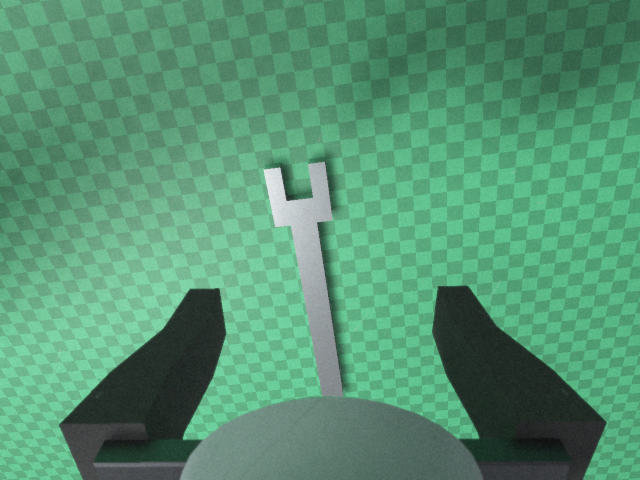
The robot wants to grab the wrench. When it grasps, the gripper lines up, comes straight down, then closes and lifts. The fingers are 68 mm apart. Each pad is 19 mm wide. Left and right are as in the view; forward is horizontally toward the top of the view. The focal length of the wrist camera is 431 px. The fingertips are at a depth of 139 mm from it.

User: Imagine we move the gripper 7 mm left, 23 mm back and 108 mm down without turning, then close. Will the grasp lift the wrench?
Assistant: Yes.

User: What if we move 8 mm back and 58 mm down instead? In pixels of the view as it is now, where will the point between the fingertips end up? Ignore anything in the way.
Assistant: (327, 245)

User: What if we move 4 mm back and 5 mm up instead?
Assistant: (328, 331)

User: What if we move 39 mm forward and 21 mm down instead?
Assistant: (329, 173)

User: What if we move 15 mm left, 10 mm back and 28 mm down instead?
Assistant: (288, 287)

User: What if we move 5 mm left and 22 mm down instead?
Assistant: (313, 273)

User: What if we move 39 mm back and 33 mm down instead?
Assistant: (327, 338)

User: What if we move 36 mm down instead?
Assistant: (327, 254)

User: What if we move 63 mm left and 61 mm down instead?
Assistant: (186, 226)
